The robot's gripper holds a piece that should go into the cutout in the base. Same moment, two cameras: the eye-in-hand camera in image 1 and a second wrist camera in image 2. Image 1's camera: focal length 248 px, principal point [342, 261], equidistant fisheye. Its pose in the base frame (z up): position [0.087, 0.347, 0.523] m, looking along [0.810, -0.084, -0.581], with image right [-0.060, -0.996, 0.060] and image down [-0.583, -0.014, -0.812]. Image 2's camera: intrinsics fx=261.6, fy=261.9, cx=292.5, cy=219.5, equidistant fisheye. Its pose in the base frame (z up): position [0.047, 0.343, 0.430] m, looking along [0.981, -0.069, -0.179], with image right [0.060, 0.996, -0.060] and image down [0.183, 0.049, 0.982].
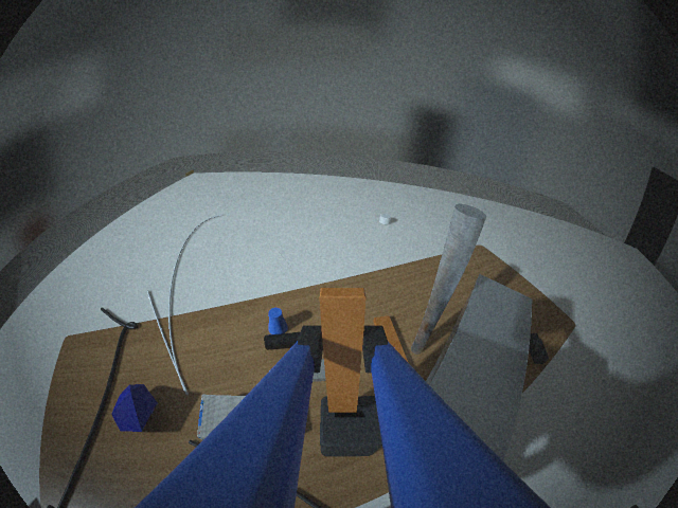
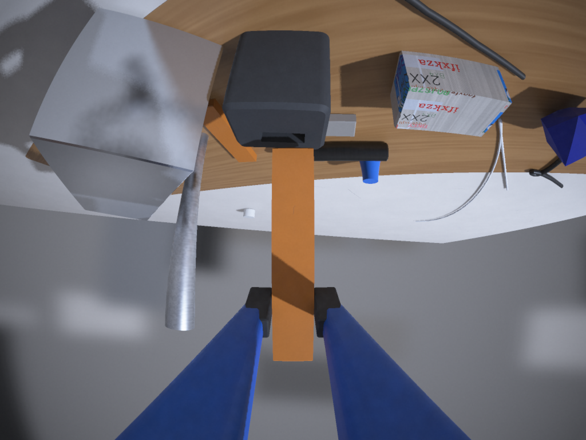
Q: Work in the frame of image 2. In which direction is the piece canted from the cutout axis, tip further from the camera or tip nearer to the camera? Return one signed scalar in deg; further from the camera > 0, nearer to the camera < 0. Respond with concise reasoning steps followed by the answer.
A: If it were straight, the piece would be seen about 64° from end-on
It's seen about 71° from end-on
Its rear end leans 71 - 64 = 7° further from the camera, so its tip points nearer to the camera
So: -7
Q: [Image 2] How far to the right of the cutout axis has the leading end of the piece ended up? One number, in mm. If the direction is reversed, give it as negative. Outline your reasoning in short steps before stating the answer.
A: Tip at [293, 149], cutout at [282, 137]
Gap along the axis ≈ 4.9 mm
Pushed straight in, it lands at [293, 138]
Its miss has a component of 11.5 px to the right
Scale that way ≈ 2.56 px/mm
Offset = 11.5 / 2.56 = 4.5 mm
So: 4.5
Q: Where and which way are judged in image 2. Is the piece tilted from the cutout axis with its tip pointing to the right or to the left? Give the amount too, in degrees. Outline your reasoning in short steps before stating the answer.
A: Tip at [293, 149]
50 mm back along its center line: [293, 281]
If it were straight, that would be at [284, 283]
The difference has a component of 9.3 px to the right
At about 2.78 px/mm, that's 9.3 / 2.78 = 3.3 mm
Its rear end leans asin(3.3 / 50) = 4° that way, so its tip points to the left
So: Left, 4°
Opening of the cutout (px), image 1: [349, 411]
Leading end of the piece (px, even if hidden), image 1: [342, 408]
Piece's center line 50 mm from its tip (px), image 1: [342, 353]
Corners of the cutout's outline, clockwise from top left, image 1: [334, 405], [364, 405], [365, 417], [334, 417]
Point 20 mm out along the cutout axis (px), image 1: [353, 398]
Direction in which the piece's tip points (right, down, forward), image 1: [0.00, 0.88, 0.48]
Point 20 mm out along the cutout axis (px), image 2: [278, 185]
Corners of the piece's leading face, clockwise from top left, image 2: [273, 147], [312, 147], [311, 151], [274, 151]
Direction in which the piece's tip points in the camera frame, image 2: [0.00, -1.00, 0.06]
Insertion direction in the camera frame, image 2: [0.06, -0.98, 0.18]
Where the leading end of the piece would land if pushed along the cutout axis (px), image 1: [342, 411]
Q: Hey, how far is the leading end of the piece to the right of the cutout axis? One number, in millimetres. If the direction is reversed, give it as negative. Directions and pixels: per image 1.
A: -4.4
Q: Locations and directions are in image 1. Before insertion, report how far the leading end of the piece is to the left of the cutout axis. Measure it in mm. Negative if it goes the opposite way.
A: 4.4
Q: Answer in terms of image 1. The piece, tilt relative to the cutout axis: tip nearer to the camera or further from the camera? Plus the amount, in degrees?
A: Nearer, 6°
